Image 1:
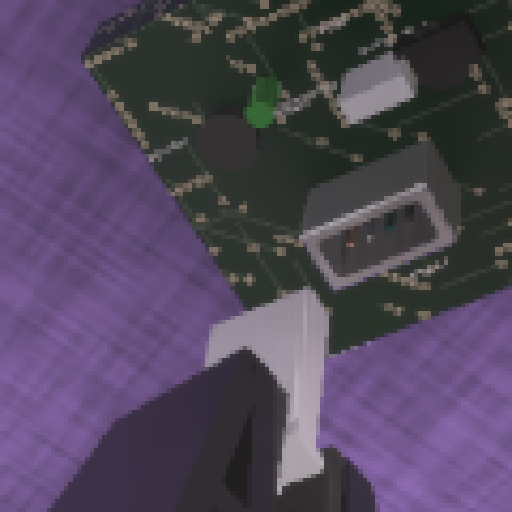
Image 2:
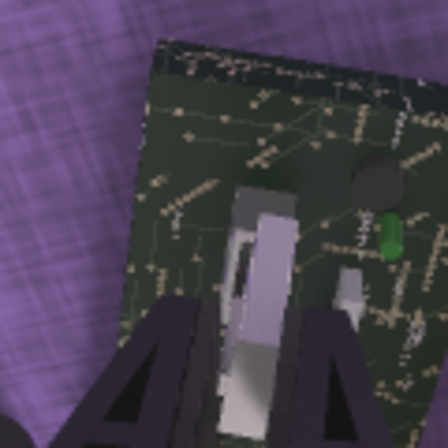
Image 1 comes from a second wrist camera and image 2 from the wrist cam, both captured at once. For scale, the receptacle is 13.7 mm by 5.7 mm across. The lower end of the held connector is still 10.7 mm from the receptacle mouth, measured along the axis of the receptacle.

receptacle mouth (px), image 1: (377, 240)
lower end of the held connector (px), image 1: (270, 322)
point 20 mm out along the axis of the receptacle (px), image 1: (362, 334)
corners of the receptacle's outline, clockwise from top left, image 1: (315, 242), (419, 199), (441, 238), (338, 280)
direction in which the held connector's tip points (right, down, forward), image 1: [0.09, -0.63, 0.77]
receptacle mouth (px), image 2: (254, 283)
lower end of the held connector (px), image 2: (271, 255)
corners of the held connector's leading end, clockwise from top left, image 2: (260, 211), (298, 219), (281, 298), (244, 290)
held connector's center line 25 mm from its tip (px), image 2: (251, 379)
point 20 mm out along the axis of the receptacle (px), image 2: (247, 372)
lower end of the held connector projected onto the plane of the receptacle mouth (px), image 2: (274, 211)
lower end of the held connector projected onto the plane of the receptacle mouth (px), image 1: (282, 272)
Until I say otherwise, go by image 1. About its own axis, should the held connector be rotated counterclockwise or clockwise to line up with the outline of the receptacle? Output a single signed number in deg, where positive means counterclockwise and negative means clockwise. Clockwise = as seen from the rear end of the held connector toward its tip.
1
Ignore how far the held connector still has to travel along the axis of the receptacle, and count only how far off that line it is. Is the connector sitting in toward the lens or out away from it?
out
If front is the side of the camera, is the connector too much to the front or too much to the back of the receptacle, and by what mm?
Too much to the back, 7.1 mm.
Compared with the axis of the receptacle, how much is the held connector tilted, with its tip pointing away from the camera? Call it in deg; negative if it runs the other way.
-1
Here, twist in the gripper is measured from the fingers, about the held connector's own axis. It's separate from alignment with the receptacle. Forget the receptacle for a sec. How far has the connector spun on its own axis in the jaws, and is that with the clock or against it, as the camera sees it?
8 degrees with the clock
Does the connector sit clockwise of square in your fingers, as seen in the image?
Yes
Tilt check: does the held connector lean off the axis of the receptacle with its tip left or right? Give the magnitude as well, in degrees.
left, 3°
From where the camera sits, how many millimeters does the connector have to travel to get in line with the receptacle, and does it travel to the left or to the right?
10.2 mm, to the right
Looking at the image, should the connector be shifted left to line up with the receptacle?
No
